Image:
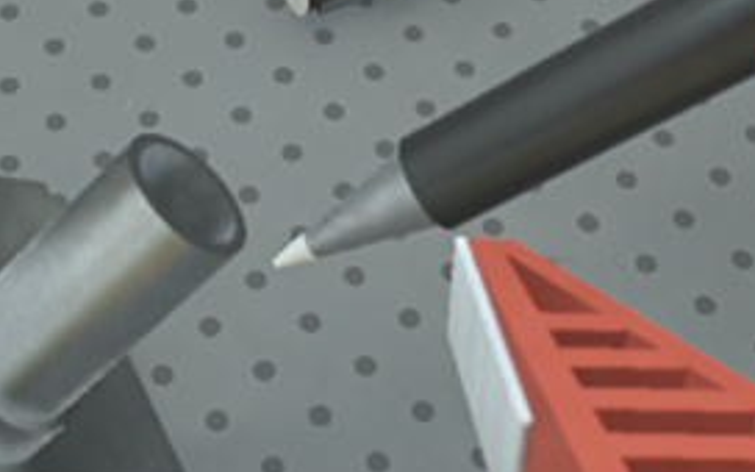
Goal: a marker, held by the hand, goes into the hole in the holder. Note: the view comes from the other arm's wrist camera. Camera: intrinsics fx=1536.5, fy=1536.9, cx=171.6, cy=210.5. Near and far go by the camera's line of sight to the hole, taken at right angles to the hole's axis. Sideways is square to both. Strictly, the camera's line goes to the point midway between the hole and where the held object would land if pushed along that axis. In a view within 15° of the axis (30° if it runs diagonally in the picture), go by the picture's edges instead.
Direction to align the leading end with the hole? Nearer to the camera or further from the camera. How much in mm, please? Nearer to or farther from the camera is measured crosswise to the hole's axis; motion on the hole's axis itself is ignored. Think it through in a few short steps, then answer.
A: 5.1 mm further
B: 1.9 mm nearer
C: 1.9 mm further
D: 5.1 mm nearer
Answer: Leading end at [276, 263], hole at [188, 193]
Gap along the axis ≈ 0.3 mm
Pushed straight in, it lands at [275, 265]
Its miss has a component of 15.6 px further from the camera
Scale that way ≈ 3.06 px/mm
Offset = 15.6 / 3.06 = 5.1 mm
Answer: D
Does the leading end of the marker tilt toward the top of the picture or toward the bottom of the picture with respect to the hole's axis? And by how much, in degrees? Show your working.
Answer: Leading end at [276, 263]
50 mm back along its center line: [568, 108]
If it were straight, that would be at [523, 46]
The difference has a component of 75.7 px toward the bottom of the picture
At about 7.41 px/mm, that's 75.7 / 7.41 = 10.2 mm
Its tail end leans asin(10.2 / 50) = 12° that way, so its leading end points toward the top of the picture
Answer: Up, 12 degrees
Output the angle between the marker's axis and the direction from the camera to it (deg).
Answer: 63 degrees
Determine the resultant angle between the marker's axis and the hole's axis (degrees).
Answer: 12 degrees
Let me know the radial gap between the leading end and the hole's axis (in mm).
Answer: 17.5 mm
